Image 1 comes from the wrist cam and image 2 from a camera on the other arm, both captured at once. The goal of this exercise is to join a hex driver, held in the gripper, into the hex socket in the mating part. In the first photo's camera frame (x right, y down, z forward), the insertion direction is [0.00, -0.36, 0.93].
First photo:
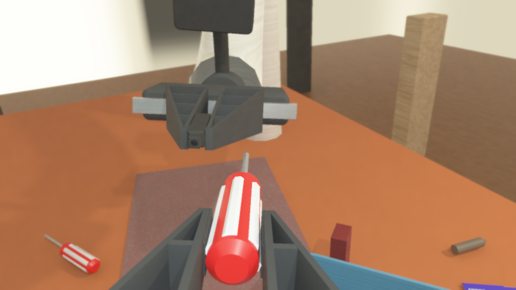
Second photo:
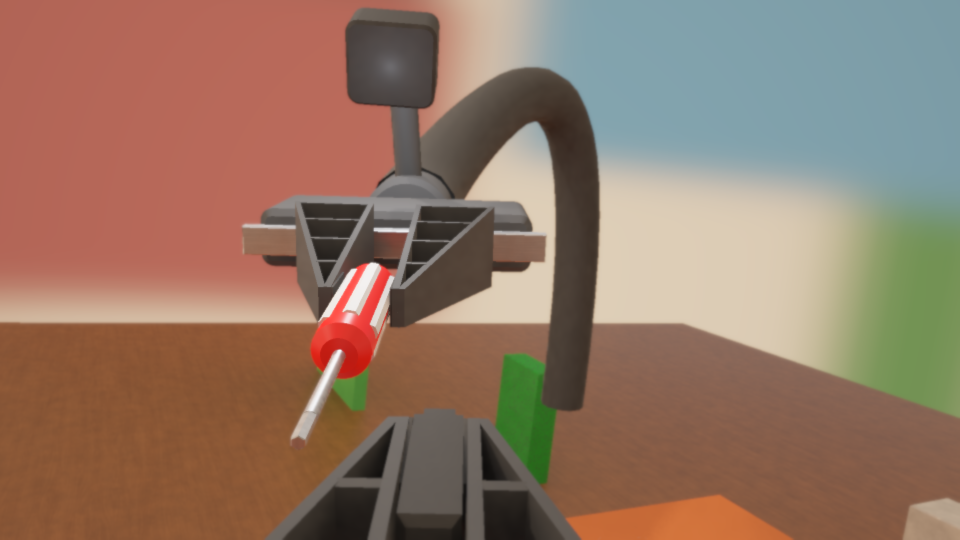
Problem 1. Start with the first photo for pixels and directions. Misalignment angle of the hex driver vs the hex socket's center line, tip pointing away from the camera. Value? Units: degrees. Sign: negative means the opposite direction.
+4

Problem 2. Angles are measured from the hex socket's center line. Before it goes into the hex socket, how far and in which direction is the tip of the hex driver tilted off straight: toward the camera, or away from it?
4° away from the camera

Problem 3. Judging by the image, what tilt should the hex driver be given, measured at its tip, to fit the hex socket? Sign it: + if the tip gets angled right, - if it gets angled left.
-2°

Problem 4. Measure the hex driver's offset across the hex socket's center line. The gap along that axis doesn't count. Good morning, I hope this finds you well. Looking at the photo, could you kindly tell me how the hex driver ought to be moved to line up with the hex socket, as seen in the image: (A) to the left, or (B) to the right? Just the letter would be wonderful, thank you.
A

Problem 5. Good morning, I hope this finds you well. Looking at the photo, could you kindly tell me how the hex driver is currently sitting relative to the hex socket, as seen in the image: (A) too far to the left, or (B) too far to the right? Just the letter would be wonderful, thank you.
B

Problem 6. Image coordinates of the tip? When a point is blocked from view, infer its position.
[246, 154]

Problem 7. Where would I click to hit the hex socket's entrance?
[194, 143]

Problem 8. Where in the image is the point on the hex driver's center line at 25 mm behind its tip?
[244, 172]

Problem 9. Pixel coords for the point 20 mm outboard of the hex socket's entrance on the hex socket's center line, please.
[187, 158]

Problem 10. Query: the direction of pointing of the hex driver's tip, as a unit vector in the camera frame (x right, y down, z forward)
[0.01, -0.29, 0.96]

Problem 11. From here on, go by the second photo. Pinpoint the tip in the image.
[297, 443]

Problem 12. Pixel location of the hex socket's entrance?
[439, 423]

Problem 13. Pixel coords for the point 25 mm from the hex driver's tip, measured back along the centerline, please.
[325, 385]

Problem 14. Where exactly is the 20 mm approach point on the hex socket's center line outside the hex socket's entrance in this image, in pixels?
[443, 383]

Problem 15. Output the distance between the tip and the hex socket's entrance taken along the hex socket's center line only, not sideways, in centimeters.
0.09 cm

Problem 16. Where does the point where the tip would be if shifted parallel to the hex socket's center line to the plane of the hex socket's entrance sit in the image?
[296, 445]

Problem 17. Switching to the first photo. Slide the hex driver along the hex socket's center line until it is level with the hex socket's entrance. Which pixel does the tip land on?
[246, 154]

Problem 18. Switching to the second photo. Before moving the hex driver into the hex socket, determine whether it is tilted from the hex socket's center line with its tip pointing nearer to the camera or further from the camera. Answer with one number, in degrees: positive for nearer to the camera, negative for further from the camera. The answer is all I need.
-4

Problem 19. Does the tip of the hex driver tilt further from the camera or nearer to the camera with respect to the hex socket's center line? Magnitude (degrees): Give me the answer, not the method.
Further, 4 degrees

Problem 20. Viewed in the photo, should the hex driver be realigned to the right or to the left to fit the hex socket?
Right

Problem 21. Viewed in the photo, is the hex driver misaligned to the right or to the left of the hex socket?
Left
